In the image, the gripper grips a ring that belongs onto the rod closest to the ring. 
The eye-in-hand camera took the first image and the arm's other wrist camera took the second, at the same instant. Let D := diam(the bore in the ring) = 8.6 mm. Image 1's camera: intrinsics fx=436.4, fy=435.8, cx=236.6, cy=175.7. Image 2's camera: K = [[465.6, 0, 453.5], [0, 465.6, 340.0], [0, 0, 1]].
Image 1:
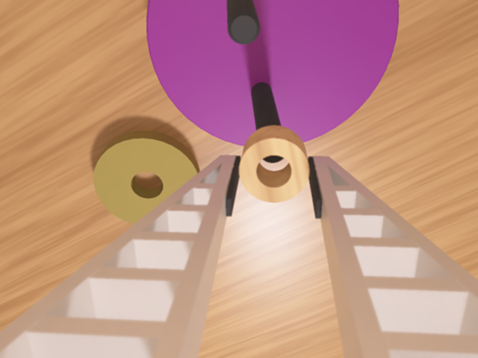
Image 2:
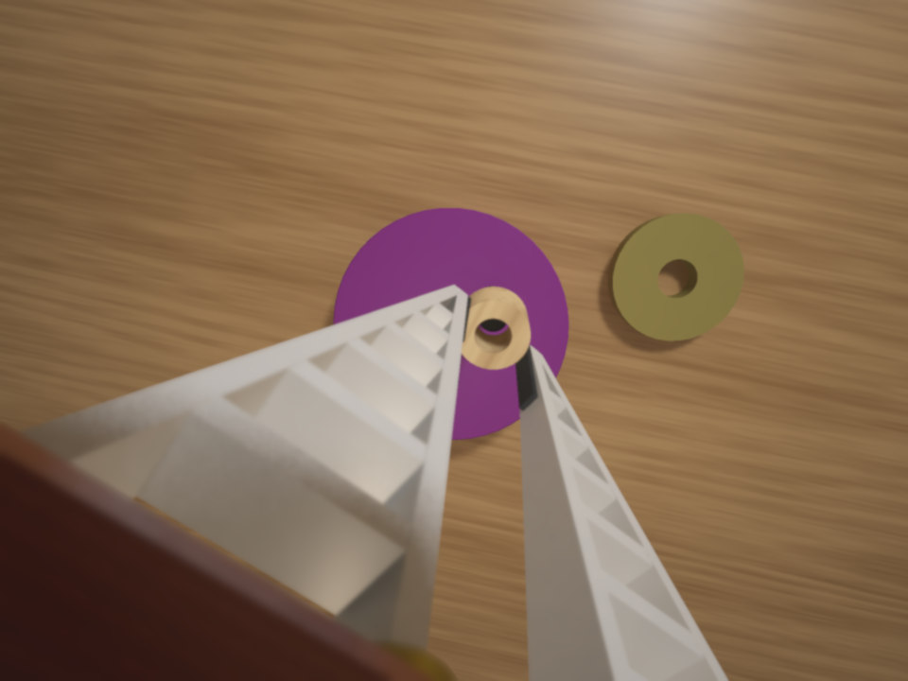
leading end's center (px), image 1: (274, 155)
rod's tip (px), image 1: (273, 152)
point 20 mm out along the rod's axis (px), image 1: (281, 194)
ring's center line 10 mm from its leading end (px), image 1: (273, 169)
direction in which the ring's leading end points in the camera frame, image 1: [0.08, -0.39, 0.92]
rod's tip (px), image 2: (493, 318)
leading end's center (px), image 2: (493, 319)
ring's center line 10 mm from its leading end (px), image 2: (493, 334)
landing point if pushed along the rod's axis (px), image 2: (493, 318)
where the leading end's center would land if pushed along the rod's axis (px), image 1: (273, 152)

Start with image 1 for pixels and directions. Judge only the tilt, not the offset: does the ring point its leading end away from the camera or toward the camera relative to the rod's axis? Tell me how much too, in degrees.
10.0° away

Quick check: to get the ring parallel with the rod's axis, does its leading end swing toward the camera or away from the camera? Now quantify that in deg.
10.0° toward

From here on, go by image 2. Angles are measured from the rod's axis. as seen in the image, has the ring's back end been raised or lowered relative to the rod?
it's been lowered.
